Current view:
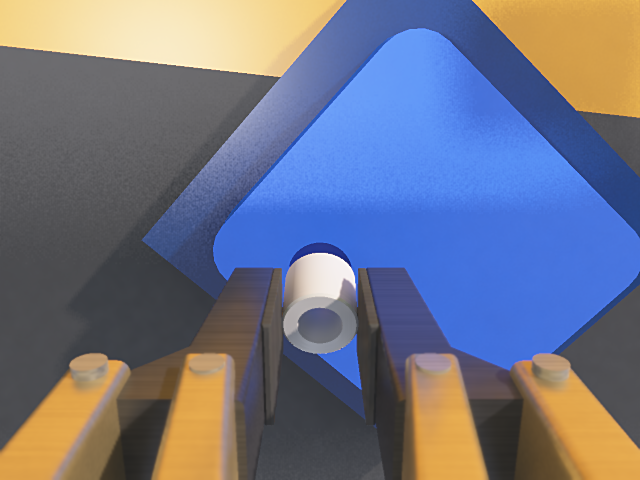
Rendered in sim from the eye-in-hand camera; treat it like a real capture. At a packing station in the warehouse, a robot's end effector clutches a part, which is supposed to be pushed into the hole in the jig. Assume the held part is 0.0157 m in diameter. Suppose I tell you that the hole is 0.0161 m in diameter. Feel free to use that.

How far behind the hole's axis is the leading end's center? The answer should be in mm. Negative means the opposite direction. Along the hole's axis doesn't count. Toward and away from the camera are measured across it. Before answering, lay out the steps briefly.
Leading end at (320, 282), hole at (320, 273)
Gap along the axis ≈ 13.7 mm
Pushed straight in, it lands at (320, 262)
Its miss has a component of 10.7 px toward the viewer
Scale that way ≈ 3.77 px/mm
Offset = 10.7 / 3.77 = 2.8 mm
Final answer: -2.8
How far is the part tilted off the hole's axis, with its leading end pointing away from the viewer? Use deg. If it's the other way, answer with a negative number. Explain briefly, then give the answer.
Leading end at (320, 282)
10 mm back along its center line: (320, 309)
If it were straight, that would be at (320, 299)
The difference has a component of 10.4 px away from the viewer
At about 4.4 px/mm, that's 10.4 / 4.4 = 2.4 mm
Its back end leans asin(2.4 / 10) = 14° that way, so its leading end points toward the viewer
Final answer: -14
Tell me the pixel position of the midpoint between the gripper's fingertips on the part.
(319, 309)
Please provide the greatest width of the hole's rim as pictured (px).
64
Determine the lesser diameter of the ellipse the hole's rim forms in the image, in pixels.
60
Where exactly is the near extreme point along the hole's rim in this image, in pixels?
(320, 242)
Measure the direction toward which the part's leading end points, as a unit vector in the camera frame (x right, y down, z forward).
[0.01, -0.51, 0.86]
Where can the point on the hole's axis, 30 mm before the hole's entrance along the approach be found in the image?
(320, 325)
